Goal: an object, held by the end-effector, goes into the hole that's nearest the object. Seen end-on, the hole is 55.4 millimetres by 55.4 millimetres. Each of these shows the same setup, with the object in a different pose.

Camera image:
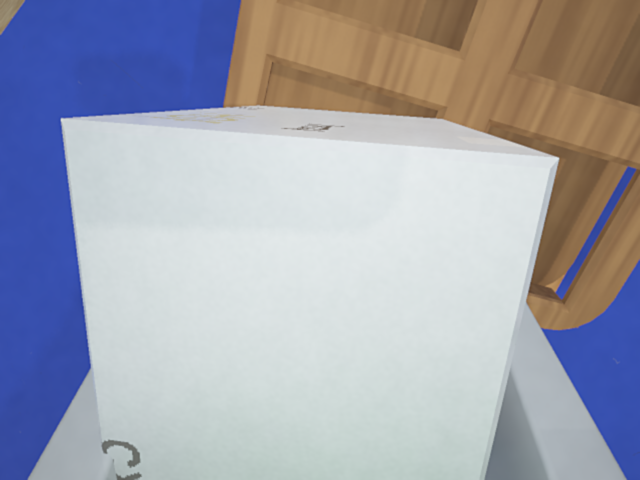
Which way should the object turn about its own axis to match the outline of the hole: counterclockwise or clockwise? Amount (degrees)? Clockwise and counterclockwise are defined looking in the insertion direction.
Clockwise, 12°

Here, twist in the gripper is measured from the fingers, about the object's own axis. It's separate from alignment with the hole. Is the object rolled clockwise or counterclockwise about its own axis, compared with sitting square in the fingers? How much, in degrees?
Clockwise, 4°

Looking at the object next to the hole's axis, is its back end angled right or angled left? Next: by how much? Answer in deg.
Left, 5°
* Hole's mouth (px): (333, 170)
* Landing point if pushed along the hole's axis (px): (340, 173)

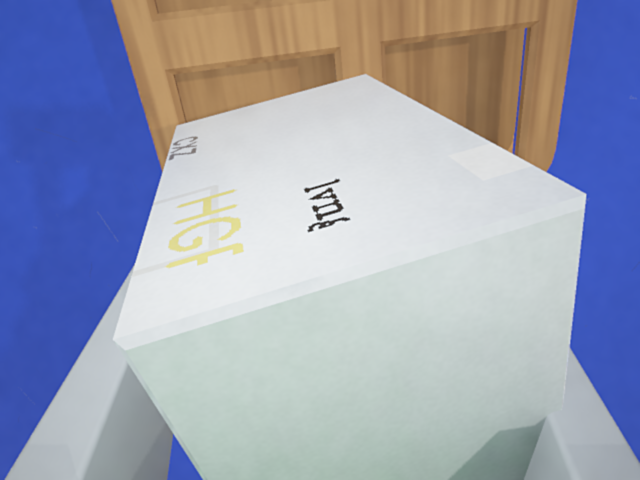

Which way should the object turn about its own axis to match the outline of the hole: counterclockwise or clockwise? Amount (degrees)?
Clockwise, 7°

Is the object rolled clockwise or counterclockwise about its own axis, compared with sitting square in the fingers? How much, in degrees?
Counterclockwise, 12°

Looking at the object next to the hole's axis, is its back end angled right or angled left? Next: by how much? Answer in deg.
Right, 3°
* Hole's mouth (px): (269, 144)
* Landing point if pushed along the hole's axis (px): (282, 141)

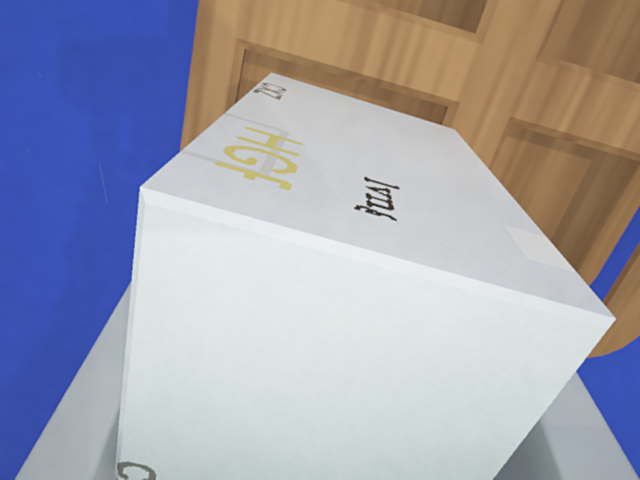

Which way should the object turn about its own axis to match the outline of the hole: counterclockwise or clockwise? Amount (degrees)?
Counterclockwise, 1°

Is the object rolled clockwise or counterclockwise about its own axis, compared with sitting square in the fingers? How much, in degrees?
Clockwise, 16°

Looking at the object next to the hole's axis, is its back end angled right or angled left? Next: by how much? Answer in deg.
Left, 3°
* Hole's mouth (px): (322, 179)
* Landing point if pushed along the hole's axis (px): (336, 182)
